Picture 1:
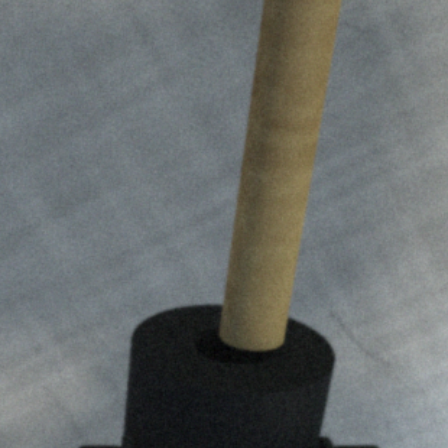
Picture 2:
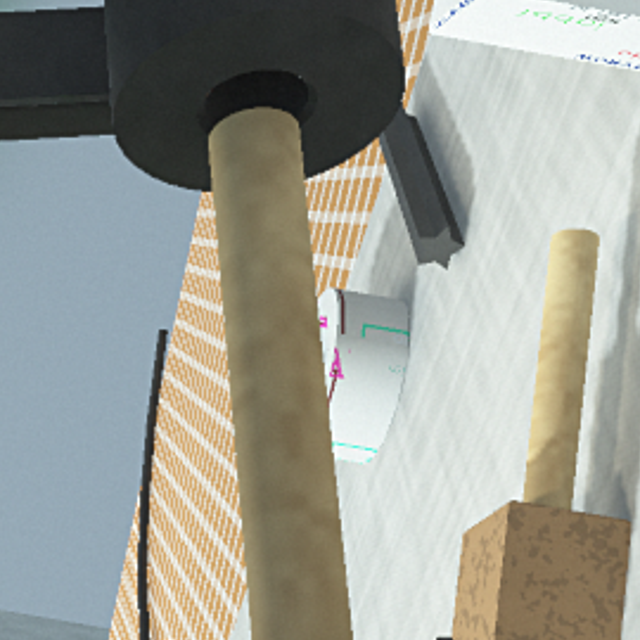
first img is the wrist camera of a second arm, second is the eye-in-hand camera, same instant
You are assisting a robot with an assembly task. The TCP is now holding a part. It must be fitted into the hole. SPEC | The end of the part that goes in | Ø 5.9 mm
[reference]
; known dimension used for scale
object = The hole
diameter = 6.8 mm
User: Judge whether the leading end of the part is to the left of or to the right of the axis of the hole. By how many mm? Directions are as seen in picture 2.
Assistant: Left, 0.4 mm

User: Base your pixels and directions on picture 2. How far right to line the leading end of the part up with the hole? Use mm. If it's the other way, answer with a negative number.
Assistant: 0.4

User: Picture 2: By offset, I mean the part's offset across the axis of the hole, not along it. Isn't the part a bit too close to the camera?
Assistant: No

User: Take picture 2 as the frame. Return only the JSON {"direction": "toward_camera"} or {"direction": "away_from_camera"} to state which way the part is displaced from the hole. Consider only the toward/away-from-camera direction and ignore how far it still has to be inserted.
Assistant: {"direction": "away_from_camera"}
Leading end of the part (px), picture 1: [251, 336]
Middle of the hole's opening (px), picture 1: [231, 345]
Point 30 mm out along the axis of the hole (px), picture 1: [280, 2]
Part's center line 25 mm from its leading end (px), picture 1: [293, 57]
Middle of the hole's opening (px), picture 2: [256, 108]
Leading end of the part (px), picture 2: [253, 136]
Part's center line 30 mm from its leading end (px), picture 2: [294, 556]
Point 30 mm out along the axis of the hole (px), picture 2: [298, 531]
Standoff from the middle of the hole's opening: 0.9 mm
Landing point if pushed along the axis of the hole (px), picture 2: [252, 125]
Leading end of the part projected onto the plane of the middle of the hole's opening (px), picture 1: [249, 344]

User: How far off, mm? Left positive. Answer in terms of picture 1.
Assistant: -1.7 mm

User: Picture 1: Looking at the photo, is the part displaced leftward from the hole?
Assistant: No
